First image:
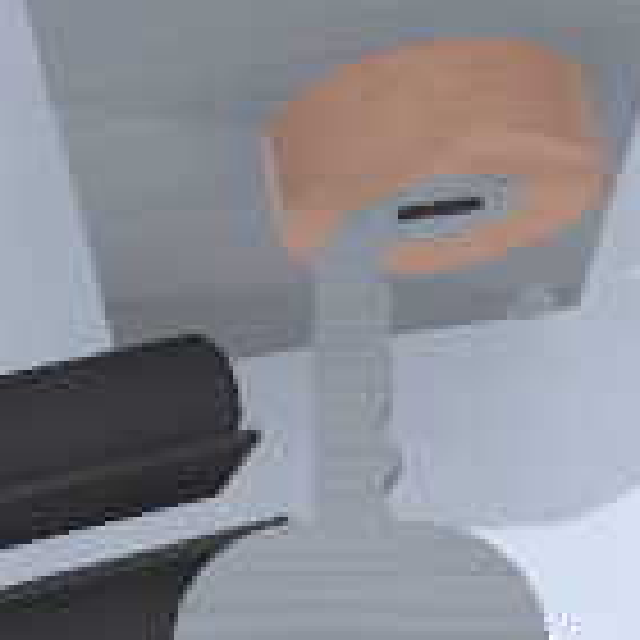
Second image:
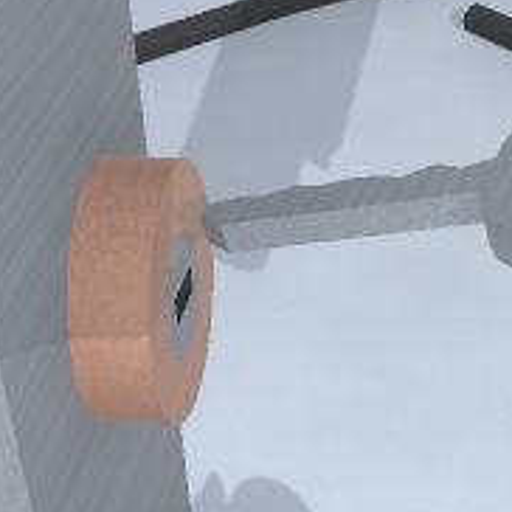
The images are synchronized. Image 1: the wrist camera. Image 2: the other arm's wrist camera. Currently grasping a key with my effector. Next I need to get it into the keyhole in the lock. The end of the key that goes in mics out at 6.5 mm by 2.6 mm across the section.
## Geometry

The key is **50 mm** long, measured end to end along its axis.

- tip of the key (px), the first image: (361, 220)
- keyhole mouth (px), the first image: (439, 208)
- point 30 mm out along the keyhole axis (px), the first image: (508, 577)
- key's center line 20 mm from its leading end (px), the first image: (361, 455)
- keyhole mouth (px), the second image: (183, 295)
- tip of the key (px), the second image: (207, 224)
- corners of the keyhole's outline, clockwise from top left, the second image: (190, 263), (192, 290), (177, 327), (174, 300)
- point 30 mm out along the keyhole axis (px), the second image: (492, 313)
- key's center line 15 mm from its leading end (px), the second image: (366, 203)
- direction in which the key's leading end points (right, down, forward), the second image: [-0.90, -0.01, 0.44]
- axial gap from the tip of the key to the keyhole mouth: 5.1 mm
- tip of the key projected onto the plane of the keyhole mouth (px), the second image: (151, 221)
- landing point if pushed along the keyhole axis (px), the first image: (349, 155)
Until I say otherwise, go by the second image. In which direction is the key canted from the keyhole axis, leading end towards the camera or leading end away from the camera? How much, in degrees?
16.2 deg away
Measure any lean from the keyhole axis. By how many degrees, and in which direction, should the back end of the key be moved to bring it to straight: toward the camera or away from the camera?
16.2°, away from the camera
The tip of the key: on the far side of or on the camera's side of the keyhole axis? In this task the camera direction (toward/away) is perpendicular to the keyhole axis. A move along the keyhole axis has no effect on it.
camera's side
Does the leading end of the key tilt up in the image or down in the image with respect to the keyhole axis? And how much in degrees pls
8.3 deg down
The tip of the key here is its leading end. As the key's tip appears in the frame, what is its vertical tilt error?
Tip tilted down
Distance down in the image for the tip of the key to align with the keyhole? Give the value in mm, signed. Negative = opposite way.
6.5
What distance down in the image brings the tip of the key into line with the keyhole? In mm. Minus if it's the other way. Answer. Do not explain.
6.5
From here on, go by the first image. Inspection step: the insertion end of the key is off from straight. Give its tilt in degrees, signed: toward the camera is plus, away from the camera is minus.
-16.5°
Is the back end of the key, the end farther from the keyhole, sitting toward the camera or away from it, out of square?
Toward the camera
